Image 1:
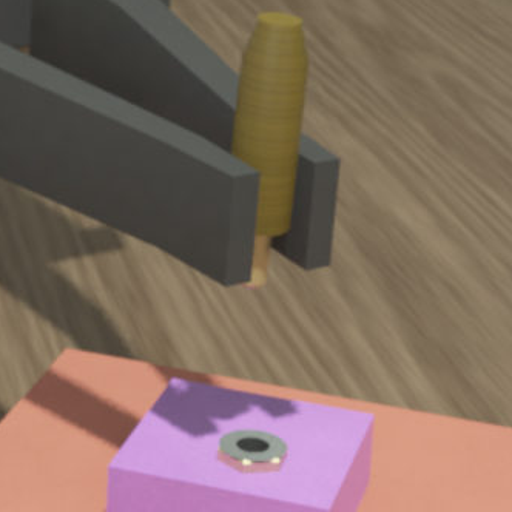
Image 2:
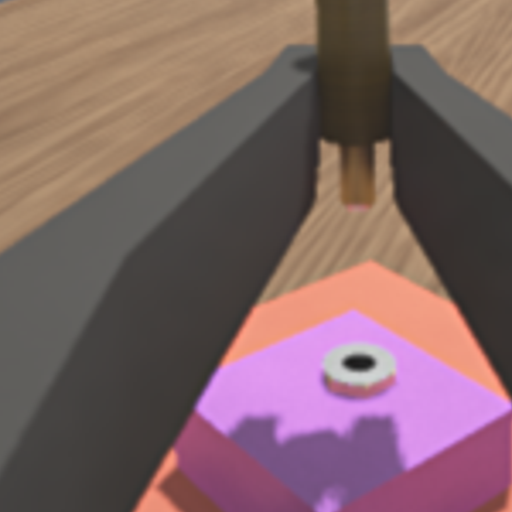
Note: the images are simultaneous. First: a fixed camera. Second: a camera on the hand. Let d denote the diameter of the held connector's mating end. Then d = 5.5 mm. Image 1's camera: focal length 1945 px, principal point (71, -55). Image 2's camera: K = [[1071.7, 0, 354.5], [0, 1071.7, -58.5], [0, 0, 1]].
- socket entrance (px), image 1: (252, 445)
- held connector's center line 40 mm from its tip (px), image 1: (275, 58)
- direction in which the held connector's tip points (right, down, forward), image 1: [-0.08, 0.97, 0.25]
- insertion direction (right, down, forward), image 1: [-0.03, 0.98, 0.21]
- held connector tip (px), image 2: (358, 205)
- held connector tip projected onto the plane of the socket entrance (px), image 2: (358, 375)
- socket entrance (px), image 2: (359, 363)
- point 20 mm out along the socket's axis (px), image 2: (359, 245)
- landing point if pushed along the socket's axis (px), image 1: (241, 436)
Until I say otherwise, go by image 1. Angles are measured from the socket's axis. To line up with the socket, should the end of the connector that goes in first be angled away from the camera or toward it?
toward
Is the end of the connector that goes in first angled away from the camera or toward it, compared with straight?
away
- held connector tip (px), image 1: (249, 283)
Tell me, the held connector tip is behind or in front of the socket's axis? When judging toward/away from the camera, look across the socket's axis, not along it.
behind
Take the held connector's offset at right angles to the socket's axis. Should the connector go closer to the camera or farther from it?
Closer
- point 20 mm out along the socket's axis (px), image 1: (258, 336)
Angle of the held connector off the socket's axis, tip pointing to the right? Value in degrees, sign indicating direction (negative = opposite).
-3
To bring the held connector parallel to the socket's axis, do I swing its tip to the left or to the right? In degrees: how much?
right, 3°
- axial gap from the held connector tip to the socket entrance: 28 mm
